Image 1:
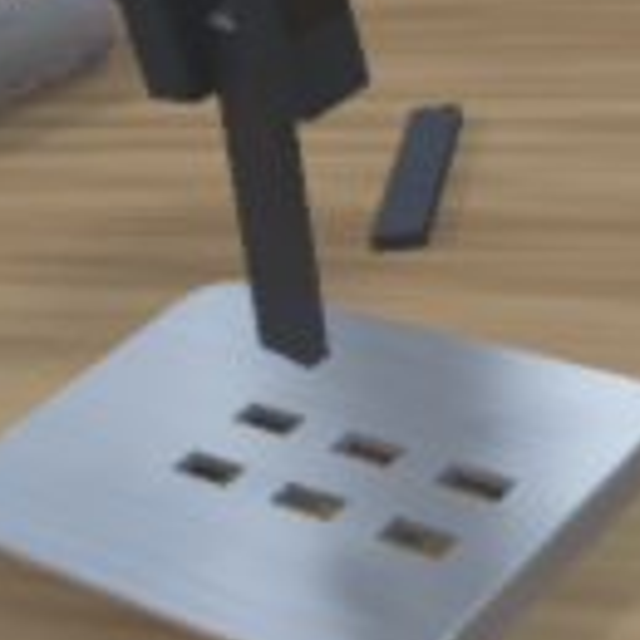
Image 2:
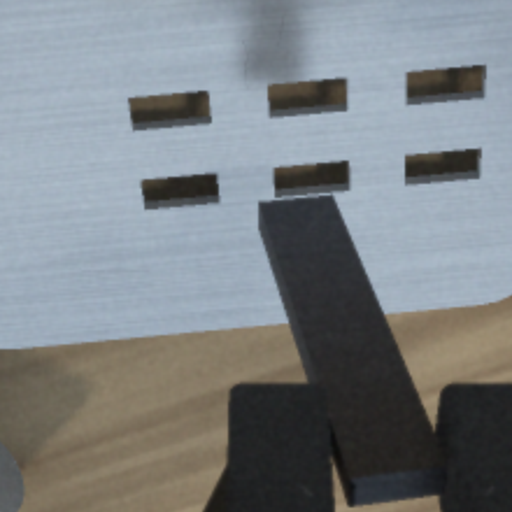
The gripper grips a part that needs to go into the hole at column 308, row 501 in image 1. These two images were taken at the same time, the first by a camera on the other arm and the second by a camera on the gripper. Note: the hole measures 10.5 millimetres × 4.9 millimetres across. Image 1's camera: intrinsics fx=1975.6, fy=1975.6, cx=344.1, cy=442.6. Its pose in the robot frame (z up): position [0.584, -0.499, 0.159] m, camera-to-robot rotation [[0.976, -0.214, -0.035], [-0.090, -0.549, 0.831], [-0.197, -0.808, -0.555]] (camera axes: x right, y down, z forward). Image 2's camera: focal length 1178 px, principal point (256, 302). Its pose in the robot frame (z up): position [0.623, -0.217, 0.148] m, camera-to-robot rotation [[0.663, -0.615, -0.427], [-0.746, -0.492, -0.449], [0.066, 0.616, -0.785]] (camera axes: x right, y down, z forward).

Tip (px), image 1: (294, 353)
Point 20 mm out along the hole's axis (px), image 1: (275, 375)
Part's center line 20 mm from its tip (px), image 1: (274, 222)
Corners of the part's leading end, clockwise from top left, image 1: (264, 348), (279, 338), (325, 359), (310, 369)
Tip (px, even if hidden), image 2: (294, 209)
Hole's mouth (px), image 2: (311, 179)
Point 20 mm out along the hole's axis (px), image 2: (328, 265)
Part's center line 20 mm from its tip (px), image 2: (331, 307)
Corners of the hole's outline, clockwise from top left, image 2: (272, 167), (349, 160), (350, 190), (274, 197)
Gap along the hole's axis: 18 mm
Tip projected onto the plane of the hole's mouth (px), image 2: (282, 135)
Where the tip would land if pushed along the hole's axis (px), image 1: (322, 464)

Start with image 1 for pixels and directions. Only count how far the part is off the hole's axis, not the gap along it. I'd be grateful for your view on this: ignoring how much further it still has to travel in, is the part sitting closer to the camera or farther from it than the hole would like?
farther

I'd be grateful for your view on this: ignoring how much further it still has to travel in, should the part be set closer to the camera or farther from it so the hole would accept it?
closer

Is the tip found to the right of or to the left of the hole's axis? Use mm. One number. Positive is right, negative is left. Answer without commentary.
3

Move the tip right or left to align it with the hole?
Left

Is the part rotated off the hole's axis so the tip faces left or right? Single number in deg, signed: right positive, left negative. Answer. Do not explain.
-4

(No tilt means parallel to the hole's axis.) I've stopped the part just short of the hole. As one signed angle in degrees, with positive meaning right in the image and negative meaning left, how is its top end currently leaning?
4°

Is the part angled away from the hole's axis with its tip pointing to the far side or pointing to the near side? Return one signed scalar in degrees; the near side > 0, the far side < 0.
-5

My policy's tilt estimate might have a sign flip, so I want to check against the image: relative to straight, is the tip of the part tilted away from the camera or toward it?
The tip is tilted away from the camera.

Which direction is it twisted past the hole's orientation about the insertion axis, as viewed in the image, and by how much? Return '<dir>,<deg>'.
clockwise,4

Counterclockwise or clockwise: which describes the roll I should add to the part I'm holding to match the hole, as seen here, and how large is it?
Counterclockwise, 4°.

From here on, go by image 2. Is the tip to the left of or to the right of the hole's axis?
Left

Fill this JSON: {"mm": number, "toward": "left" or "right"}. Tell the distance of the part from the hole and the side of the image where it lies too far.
{"mm": 3, "toward": "left"}
